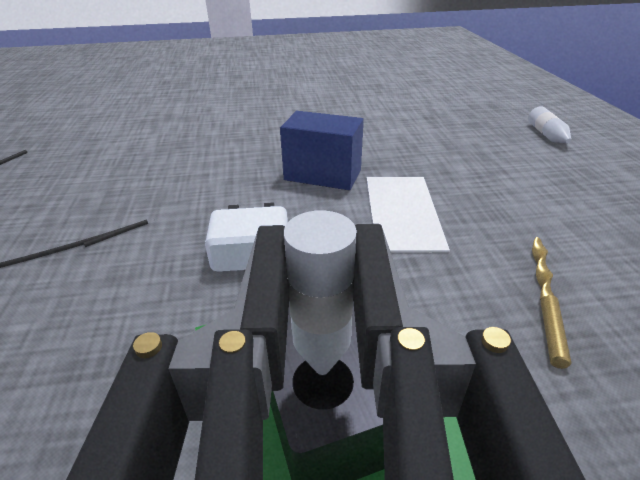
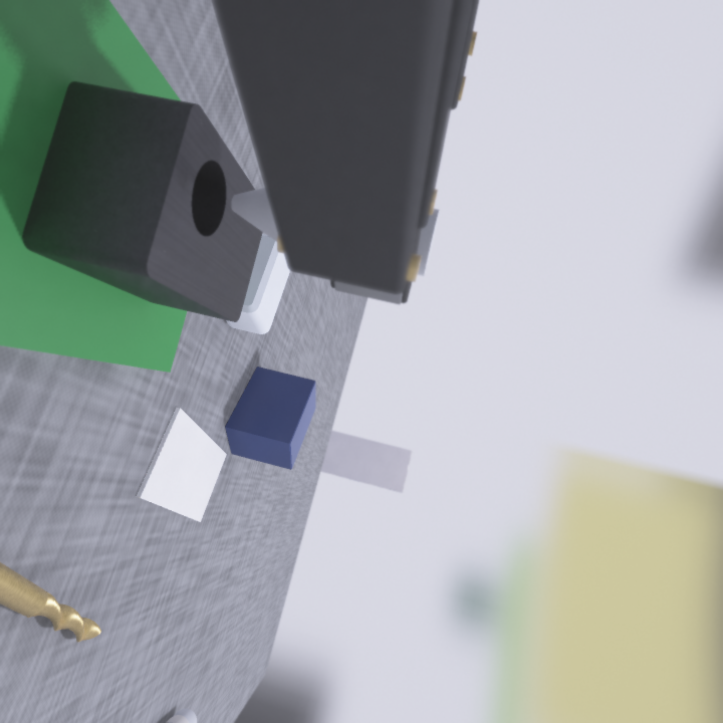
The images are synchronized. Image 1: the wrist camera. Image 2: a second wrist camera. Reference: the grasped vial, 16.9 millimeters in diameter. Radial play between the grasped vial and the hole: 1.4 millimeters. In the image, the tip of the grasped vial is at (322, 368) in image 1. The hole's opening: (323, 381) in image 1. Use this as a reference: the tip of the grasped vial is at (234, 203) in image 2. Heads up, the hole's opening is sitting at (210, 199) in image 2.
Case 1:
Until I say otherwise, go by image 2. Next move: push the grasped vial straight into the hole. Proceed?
Yes. It's lined up and straight, so push it straight in.
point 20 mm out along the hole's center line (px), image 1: (322, 341)
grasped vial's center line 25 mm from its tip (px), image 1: (321, 313)
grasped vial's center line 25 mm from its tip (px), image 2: (324, 221)
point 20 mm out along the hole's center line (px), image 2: (280, 214)
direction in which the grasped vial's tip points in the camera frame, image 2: [-0.97, -0.23, 0.10]
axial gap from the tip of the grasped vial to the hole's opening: 7.1 mm
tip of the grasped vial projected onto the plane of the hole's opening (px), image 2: (209, 197)
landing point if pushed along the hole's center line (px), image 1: (322, 382)
